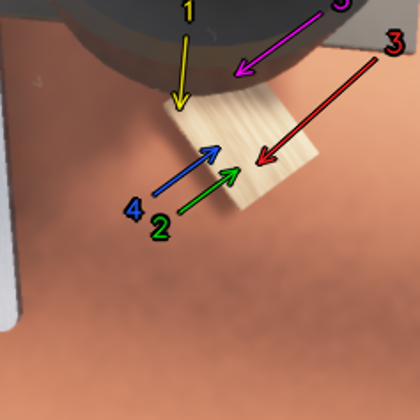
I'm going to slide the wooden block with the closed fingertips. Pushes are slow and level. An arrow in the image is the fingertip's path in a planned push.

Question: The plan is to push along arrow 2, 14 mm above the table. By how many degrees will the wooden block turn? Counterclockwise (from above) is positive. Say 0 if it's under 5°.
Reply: 22
